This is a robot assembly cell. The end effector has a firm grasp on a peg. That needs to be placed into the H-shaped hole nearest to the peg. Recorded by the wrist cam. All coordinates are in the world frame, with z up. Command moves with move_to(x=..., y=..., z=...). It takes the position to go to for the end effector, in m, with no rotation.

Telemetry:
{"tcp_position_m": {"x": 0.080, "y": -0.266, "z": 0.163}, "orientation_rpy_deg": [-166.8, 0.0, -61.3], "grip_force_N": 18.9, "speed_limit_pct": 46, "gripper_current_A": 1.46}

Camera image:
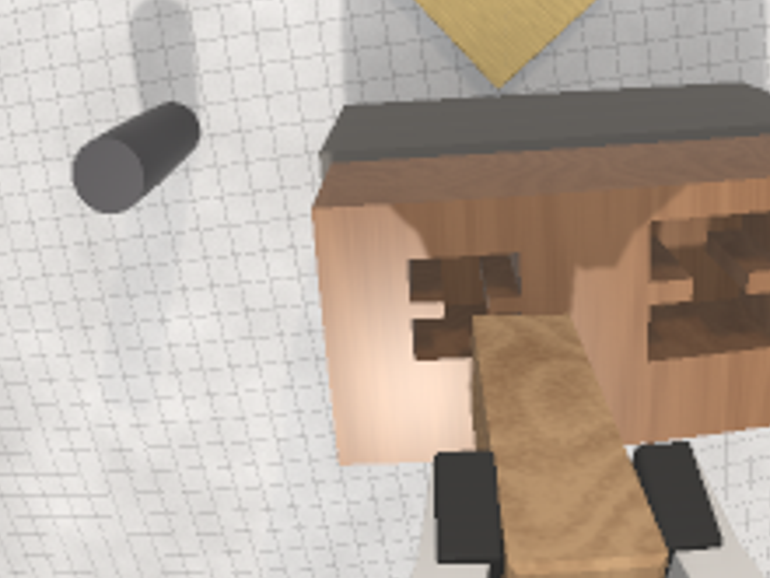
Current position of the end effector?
{"x": 0.080, "y": -0.266, "z": 0.163}
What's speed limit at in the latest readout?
46%
